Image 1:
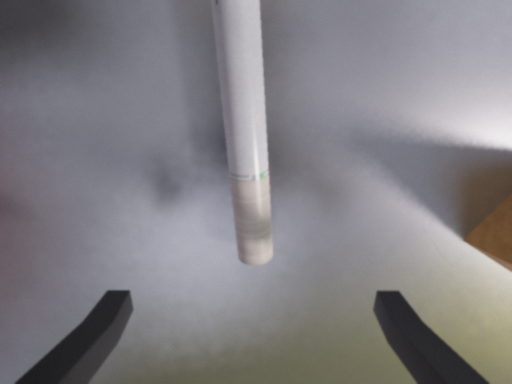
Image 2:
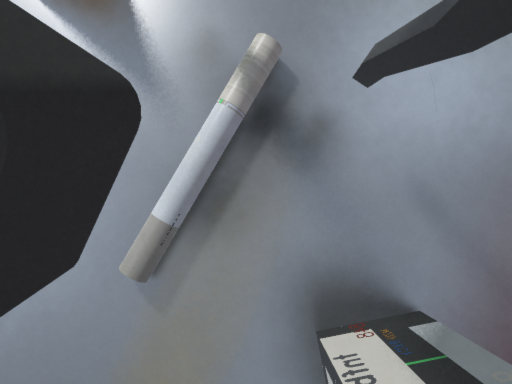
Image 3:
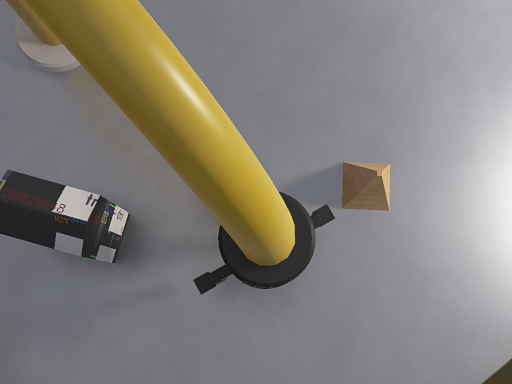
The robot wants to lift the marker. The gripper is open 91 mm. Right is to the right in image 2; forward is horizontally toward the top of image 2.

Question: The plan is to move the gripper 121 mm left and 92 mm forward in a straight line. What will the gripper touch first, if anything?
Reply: The wooden pyramid
